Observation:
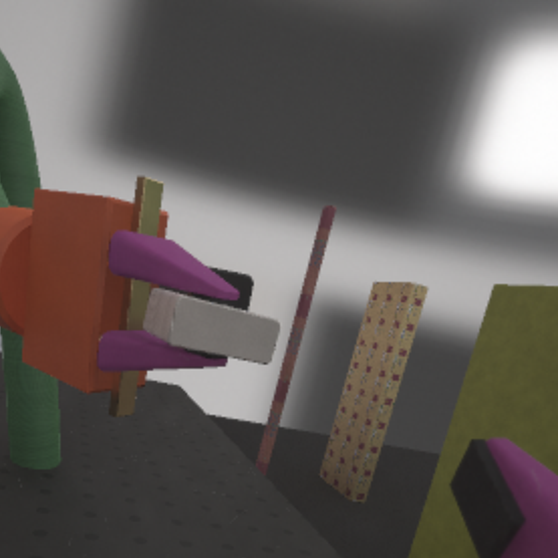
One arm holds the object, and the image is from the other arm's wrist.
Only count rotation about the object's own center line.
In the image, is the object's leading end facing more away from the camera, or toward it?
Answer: toward
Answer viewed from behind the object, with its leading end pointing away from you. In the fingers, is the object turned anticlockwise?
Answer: yes
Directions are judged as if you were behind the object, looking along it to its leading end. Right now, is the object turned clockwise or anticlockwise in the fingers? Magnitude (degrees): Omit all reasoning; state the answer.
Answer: 6° anticlockwise
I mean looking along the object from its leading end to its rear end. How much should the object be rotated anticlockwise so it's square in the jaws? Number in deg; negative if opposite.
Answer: 6
